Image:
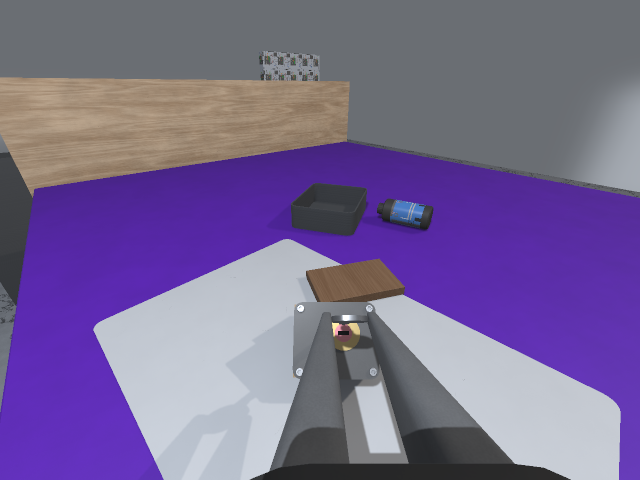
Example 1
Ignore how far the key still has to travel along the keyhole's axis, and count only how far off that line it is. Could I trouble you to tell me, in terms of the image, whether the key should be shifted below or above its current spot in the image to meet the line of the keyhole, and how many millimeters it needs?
Below, 7 mm
